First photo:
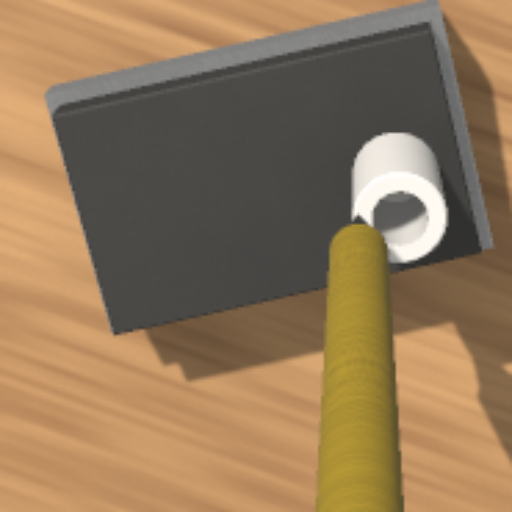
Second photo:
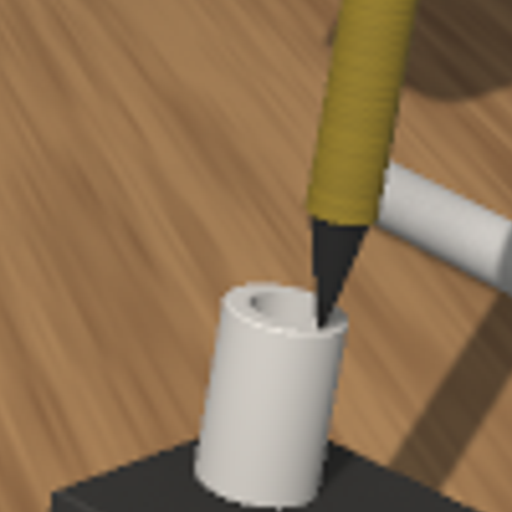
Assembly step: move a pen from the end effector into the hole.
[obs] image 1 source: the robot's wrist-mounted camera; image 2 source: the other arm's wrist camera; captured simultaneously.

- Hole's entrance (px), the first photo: [400, 218]
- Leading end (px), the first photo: [358, 217]
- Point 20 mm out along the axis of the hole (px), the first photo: [403, 259]
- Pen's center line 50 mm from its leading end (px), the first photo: [359, 333]
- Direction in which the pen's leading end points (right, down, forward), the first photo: [-0.03, -0.17, 0.98]
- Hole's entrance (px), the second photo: [286, 307]
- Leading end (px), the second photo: [320, 328]
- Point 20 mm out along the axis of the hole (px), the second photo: [310, 174]
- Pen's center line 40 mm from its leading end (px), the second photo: [370, 54]
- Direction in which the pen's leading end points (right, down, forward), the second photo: [-0.15, 0.97, 0.20]
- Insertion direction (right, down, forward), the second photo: [-0.15, 0.97, 0.19]
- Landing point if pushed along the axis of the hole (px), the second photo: [320, 329]
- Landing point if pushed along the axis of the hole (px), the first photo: [358, 217]
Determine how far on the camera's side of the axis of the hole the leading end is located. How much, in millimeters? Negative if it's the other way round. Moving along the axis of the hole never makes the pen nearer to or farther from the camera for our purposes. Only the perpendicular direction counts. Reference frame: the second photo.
5.9
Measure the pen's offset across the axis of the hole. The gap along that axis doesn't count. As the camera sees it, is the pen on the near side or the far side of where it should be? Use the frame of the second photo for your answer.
the near side
